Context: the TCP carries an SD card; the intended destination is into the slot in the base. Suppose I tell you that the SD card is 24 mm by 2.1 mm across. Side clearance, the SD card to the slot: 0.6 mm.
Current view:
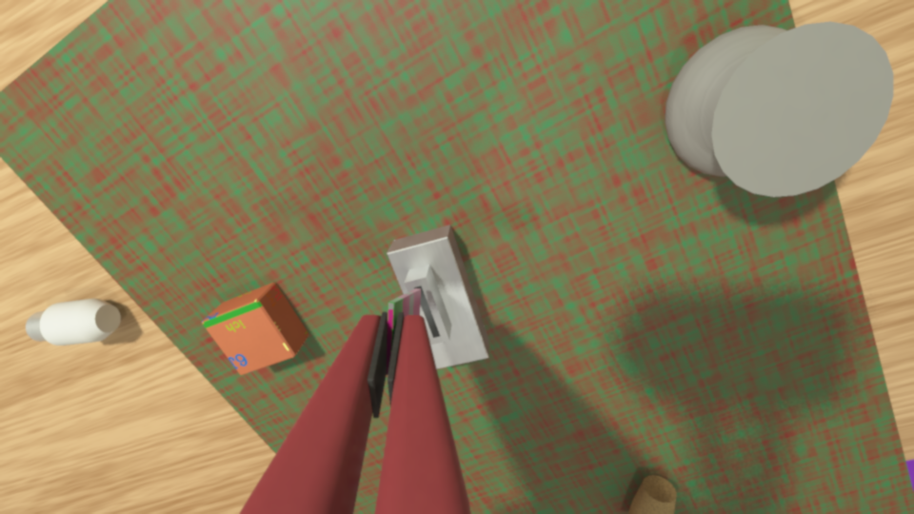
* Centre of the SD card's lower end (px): [417, 319]
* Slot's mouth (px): [427, 312]
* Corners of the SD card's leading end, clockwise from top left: [415, 288], [421, 288], [418, 349], [412, 348]
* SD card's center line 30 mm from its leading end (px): [391, 337]
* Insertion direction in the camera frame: [0.07, -0.40, 0.91]
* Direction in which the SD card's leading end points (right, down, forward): [0.19, -0.07, 0.98]
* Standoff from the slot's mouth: 11 mm
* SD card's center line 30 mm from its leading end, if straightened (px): [403, 367]
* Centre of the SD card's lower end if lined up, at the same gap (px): [424, 326]
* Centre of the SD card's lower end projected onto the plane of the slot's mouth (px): [420, 305]
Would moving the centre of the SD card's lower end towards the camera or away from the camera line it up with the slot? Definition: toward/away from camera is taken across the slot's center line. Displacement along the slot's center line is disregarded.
Away
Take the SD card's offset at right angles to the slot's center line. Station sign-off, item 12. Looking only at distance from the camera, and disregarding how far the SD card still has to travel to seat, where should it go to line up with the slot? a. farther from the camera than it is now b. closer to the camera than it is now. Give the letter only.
a
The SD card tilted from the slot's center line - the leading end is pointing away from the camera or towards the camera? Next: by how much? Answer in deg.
Away, 17 degrees
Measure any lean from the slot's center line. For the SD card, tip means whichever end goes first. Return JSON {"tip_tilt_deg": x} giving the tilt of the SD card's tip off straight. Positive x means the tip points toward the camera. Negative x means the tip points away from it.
{"tip_tilt_deg": -17}
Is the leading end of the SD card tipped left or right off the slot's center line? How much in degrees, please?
Right, 12 degrees
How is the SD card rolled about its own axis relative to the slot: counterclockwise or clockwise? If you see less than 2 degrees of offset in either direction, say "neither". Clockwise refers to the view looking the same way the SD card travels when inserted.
Clockwise
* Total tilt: 21 degrees
